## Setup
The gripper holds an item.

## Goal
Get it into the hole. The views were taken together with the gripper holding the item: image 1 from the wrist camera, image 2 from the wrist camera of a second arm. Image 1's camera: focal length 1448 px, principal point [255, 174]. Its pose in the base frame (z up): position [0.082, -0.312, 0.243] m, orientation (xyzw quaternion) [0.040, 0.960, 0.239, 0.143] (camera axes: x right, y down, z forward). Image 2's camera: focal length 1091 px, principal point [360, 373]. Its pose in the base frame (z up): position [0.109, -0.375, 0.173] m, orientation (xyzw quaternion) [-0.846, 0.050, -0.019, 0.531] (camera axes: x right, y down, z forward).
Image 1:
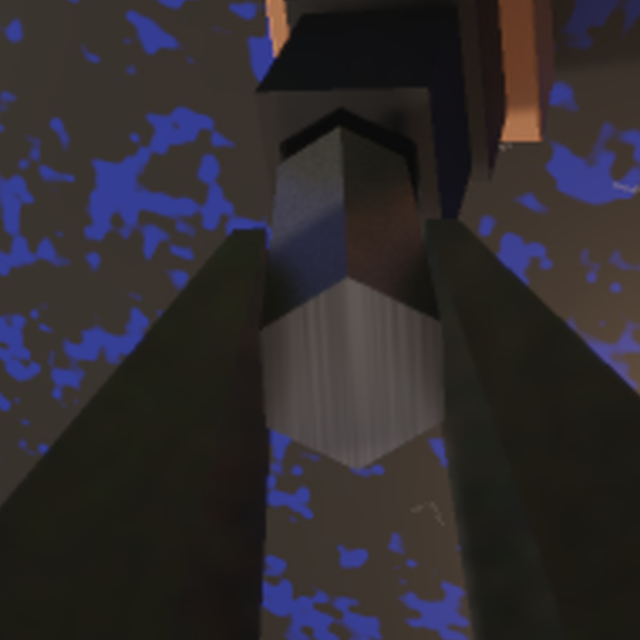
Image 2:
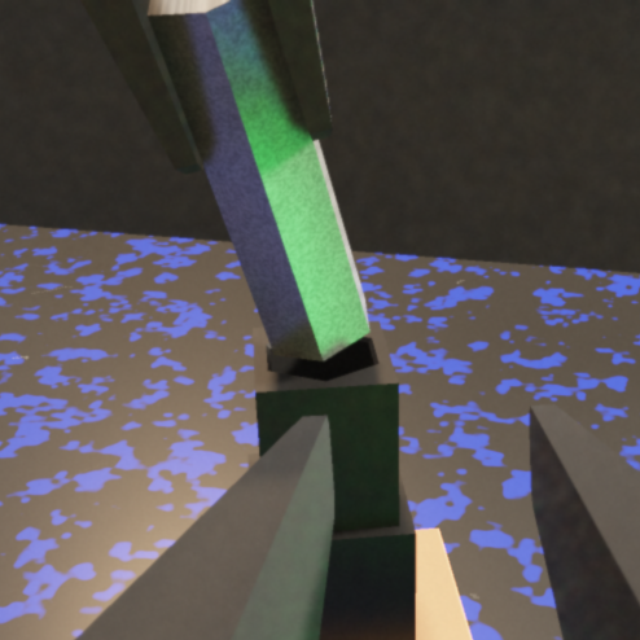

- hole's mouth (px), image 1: [351, 178]
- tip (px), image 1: [343, 196]
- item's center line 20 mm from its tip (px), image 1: [346, 258]
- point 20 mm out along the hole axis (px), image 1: [308, 279]
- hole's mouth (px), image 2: [321, 353]
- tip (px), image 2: [320, 326]
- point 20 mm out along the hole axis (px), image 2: [315, 210]
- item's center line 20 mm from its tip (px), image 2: [277, 199]
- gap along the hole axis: 4.0 mm
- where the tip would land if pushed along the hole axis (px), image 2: [321, 353]
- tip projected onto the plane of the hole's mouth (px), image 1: [351, 178]
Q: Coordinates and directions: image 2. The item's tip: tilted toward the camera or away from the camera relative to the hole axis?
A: away
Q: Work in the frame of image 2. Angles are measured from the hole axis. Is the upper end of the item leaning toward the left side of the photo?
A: Yes
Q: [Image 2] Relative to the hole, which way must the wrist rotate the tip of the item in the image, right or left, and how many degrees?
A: Left, 13 degrees
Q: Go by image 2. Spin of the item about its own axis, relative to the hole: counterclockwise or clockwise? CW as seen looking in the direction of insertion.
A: clockwise
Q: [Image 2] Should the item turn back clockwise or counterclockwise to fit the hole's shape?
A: counterclockwise
